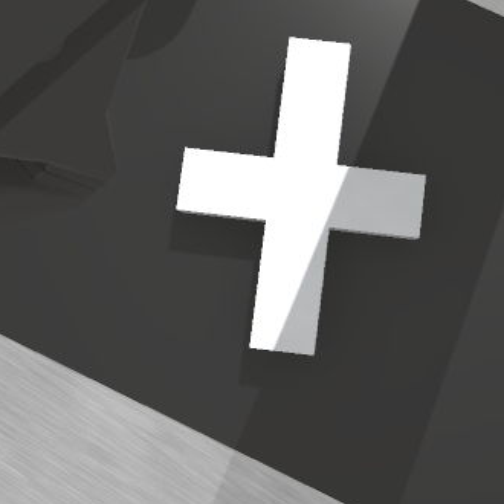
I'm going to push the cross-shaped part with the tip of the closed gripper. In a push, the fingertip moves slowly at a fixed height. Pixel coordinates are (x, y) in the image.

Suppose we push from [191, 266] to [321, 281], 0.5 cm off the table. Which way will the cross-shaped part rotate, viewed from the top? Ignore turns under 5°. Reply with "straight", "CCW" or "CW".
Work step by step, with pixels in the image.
In the image, it goes mostly right.
The center of mass is at [302, 194].
The push's line passes below the center of mass.
Pushing right, below the center of mass, turns it counterclockwise.
Answer: CCW
